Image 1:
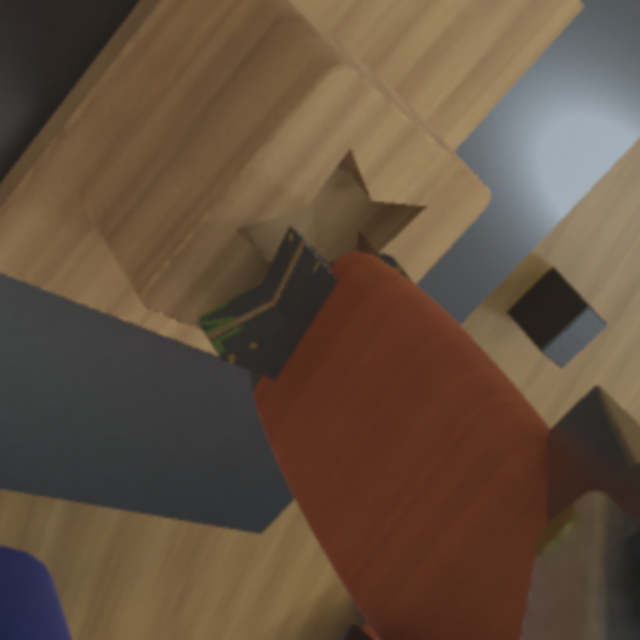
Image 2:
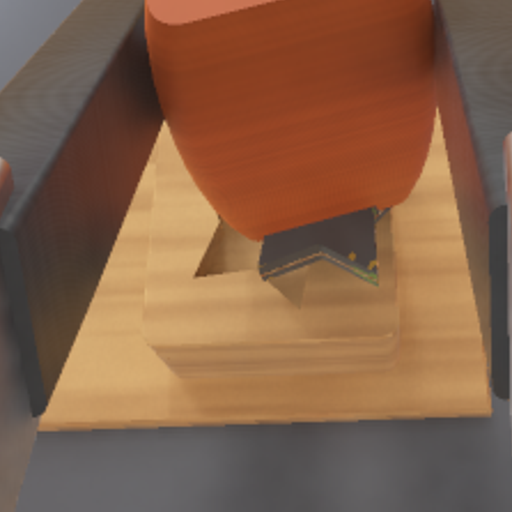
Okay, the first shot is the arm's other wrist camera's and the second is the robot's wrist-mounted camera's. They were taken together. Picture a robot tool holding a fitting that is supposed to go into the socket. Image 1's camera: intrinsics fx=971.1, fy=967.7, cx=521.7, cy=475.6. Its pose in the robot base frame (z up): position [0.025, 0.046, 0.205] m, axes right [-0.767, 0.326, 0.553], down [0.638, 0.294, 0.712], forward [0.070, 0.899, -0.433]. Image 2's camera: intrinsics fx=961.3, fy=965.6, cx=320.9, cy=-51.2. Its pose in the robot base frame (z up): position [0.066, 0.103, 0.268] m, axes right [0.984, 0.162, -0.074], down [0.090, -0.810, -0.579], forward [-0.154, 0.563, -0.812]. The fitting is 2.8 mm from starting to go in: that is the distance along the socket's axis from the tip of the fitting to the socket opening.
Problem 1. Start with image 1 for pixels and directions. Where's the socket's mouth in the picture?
(331, 245)
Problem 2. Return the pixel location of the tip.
(297, 306)
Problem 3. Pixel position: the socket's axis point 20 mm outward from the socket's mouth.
(396, 330)
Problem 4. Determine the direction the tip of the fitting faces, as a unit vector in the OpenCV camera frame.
[-0.55, -0.71, 0.44]
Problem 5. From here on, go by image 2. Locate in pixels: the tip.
(326, 210)
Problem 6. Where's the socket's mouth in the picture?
(270, 219)
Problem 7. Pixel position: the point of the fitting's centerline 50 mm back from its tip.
(301, 78)
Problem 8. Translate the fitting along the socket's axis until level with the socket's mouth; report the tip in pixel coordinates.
(327, 215)
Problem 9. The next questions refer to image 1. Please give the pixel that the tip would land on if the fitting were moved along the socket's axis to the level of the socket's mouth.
(289, 295)
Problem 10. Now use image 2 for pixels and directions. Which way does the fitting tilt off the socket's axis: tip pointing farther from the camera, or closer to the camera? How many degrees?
0°
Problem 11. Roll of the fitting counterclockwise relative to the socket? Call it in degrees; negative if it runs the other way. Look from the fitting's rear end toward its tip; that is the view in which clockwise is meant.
13
